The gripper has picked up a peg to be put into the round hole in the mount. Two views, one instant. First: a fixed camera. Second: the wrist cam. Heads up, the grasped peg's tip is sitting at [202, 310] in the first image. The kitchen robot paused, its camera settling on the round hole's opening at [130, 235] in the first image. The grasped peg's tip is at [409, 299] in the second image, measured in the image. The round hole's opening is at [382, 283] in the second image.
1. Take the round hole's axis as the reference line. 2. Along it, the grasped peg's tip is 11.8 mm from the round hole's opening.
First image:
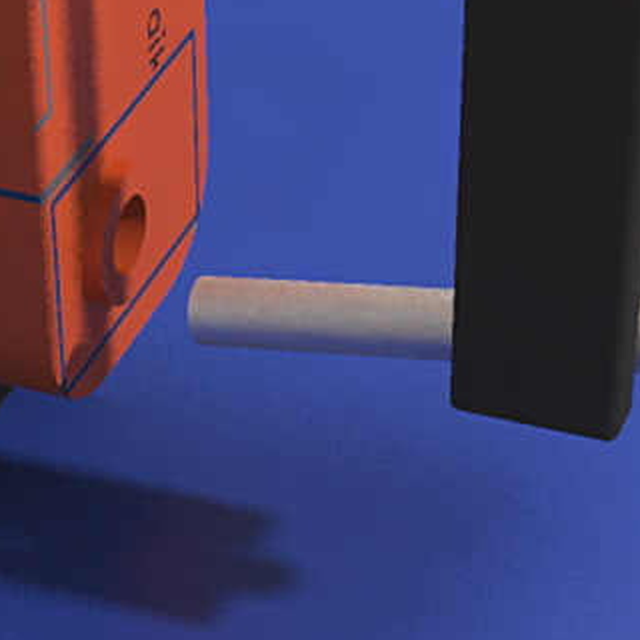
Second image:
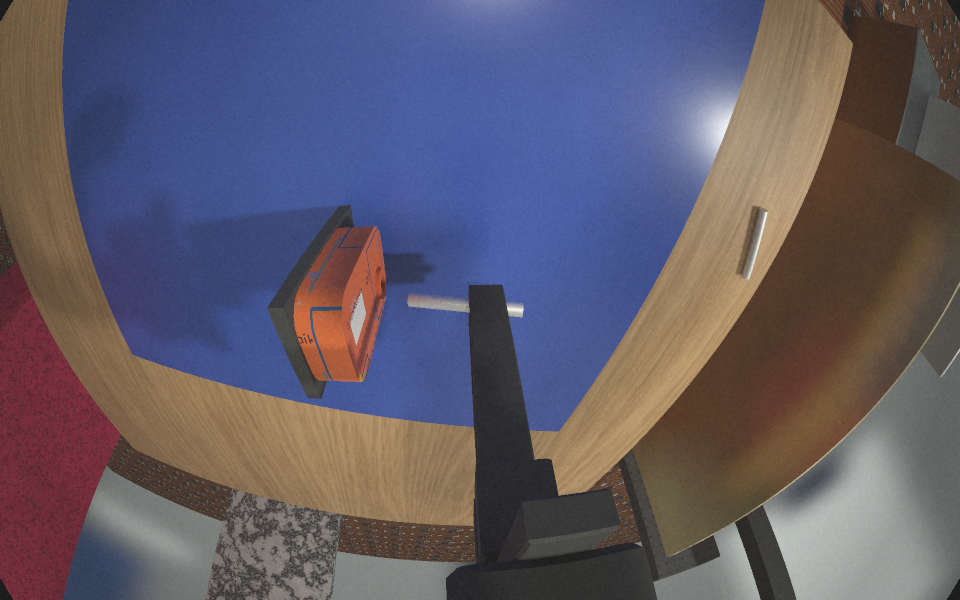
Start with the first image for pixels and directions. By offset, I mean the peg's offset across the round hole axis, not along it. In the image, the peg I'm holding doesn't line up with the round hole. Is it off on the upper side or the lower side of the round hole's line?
lower
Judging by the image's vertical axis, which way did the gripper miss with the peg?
Down
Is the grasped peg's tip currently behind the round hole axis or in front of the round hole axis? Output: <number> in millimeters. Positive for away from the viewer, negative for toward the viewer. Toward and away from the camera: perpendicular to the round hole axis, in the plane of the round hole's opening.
-7.8
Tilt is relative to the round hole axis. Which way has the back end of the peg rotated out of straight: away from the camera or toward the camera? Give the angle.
Toward the camera, 6°
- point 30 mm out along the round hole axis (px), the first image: [411, 290]
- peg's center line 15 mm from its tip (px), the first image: [344, 319]
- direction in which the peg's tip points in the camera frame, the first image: [-0.90, -0.08, 0.43]
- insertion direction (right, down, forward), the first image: [-0.92, -0.21, 0.33]
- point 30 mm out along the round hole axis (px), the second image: [446, 282]
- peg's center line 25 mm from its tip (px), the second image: [460, 304]
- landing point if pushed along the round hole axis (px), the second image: [385, 299]
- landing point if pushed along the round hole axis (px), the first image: [91, 288]
